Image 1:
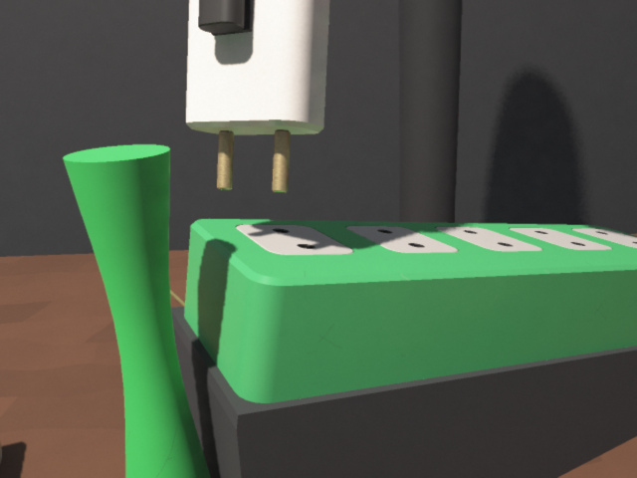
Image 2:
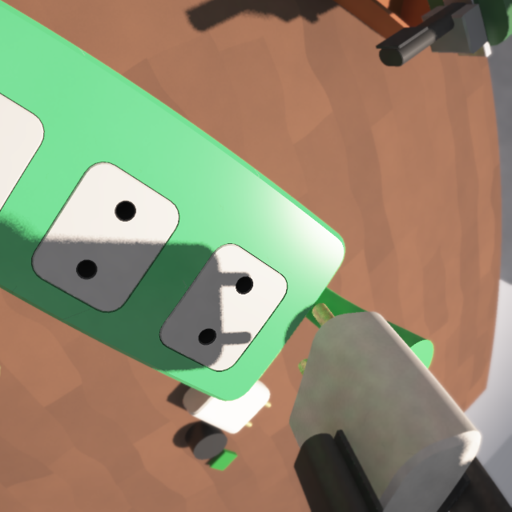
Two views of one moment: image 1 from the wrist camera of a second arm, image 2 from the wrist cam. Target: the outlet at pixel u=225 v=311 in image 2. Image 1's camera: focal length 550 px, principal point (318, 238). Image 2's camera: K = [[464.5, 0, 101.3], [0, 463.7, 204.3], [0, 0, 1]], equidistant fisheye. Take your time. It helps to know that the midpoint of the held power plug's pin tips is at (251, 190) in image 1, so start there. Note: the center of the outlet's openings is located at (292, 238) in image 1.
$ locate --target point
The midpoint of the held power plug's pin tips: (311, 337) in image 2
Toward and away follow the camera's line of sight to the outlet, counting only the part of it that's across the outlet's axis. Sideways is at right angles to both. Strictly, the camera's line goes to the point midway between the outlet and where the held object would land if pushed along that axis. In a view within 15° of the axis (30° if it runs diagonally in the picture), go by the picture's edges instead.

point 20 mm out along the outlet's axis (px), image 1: (300, 176)
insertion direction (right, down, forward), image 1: [-0.12, 0.97, 0.23]
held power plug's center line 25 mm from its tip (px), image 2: (347, 394)
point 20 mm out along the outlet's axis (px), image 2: (251, 342)
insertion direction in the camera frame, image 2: [-0.10, -0.20, 0.98]
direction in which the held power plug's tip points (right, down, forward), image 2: [0.00, -0.33, 0.94]
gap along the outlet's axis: 1.62 cm
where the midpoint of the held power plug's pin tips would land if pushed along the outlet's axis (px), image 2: (286, 314)
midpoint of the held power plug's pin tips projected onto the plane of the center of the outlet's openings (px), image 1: (246, 246)
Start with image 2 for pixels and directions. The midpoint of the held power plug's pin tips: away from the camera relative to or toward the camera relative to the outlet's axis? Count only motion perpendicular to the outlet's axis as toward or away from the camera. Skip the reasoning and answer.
away
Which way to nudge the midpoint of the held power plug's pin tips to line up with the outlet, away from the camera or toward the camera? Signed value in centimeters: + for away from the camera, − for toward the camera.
-1.70
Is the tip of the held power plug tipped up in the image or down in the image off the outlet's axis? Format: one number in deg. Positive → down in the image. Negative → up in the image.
-10
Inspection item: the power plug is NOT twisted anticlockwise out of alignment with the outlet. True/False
False
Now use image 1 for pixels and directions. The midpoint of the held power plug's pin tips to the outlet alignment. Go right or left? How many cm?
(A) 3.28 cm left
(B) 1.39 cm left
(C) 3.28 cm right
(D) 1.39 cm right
D
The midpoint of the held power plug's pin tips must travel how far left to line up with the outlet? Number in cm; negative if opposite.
-1.39
